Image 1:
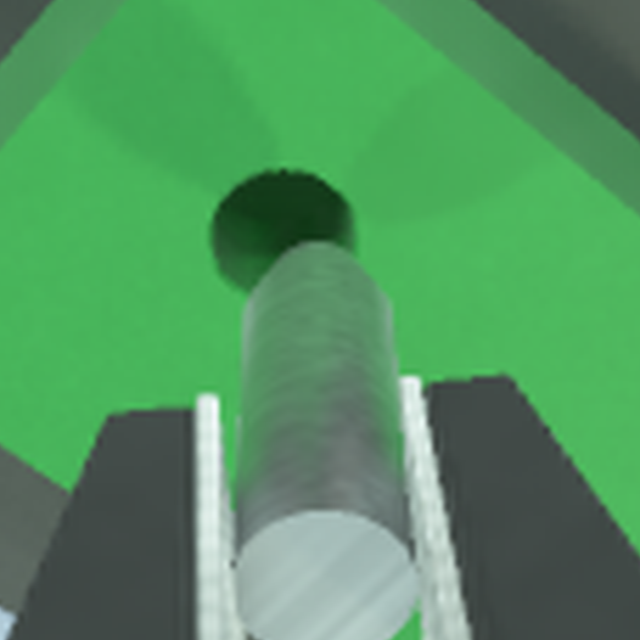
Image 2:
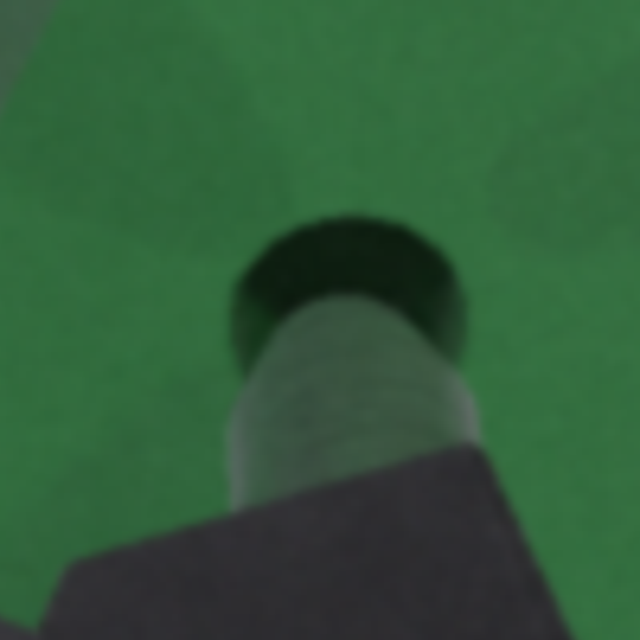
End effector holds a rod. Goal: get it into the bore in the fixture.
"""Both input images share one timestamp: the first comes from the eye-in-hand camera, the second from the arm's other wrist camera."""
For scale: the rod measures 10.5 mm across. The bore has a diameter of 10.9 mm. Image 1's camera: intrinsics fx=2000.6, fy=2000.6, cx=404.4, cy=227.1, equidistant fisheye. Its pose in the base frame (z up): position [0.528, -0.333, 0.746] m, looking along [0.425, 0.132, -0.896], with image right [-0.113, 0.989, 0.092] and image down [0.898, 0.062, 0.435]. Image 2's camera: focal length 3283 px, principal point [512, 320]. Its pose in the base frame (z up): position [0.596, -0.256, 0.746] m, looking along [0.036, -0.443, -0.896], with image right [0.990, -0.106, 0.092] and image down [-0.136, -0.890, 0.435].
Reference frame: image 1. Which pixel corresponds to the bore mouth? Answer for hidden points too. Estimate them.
[283, 237]
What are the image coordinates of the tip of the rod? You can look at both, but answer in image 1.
[316, 284]
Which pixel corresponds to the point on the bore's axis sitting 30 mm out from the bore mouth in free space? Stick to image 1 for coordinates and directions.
[301, 450]
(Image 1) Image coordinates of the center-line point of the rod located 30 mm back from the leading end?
[322, 524]
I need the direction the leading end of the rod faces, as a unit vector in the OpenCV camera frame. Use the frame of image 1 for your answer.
[-0.05, -0.44, 0.90]
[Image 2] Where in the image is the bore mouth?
[349, 327]
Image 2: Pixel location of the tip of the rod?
[343, 366]
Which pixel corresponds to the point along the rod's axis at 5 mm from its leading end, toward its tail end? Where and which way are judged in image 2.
[351, 424]
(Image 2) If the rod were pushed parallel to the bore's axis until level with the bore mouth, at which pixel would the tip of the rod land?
[335, 287]
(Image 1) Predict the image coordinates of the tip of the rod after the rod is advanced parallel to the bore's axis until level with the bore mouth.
[311, 235]
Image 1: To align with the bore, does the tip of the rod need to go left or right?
left
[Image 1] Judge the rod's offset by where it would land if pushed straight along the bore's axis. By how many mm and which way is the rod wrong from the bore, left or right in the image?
2.1 mm right
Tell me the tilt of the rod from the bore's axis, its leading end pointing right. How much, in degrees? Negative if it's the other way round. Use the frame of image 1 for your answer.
3
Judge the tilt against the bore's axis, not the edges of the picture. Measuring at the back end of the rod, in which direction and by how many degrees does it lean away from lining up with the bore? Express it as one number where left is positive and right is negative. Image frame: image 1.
+3°
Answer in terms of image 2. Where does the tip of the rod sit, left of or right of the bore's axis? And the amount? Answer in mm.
left, 0.5 mm
